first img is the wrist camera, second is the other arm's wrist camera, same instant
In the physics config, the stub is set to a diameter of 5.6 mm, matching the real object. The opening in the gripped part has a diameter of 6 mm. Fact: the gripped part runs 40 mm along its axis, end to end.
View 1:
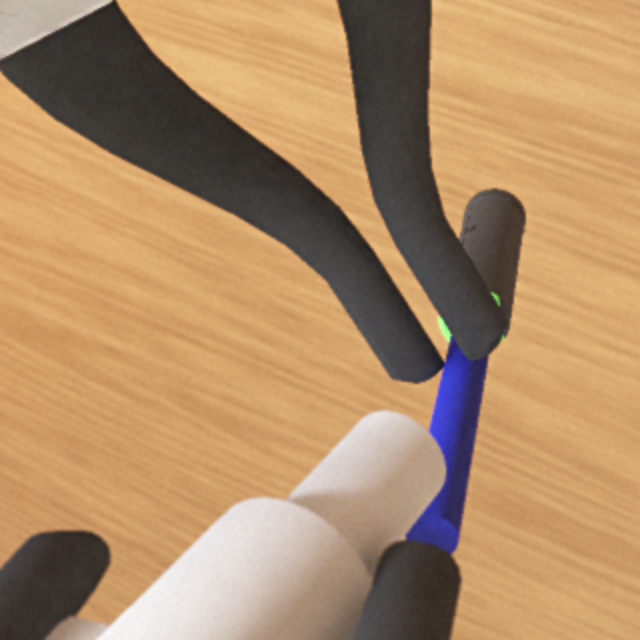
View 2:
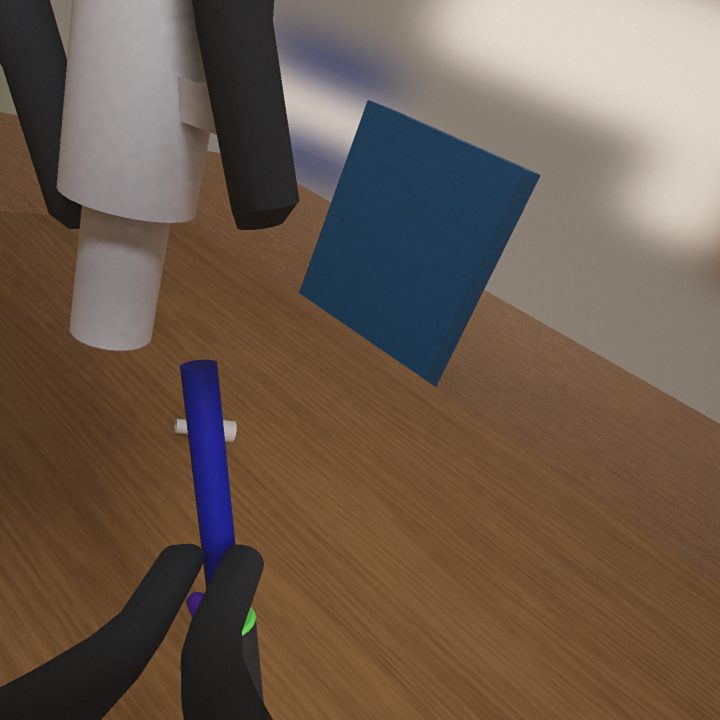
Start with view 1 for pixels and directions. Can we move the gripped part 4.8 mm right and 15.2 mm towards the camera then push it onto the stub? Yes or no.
No. That move goes the wrong way. Tilt the gripped part's back end 19 deg right and 6 deg towards the camera, pivoting on its leading end. Move the gripped part 4.8 mm right and 15.2 mm away from the camera. Then push it straight on.
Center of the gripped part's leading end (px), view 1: (400, 455)
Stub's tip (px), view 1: (431, 538)
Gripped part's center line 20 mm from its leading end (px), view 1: (274, 600)
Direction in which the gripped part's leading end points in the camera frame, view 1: [0.37, -0.35, 0.86]
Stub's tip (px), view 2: (198, 364)
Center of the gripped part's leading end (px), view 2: (111, 334)
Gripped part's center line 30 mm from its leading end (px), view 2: (144, 84)
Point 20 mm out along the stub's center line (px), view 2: (184, 231)
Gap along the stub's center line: 8.4 mm
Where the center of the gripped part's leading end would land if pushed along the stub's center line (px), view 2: (120, 397)
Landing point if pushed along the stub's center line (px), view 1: (413, 405)

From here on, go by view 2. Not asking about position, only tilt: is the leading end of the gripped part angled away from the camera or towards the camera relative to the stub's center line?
Away

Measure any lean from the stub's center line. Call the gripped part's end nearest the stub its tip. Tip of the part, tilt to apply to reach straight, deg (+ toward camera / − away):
14°
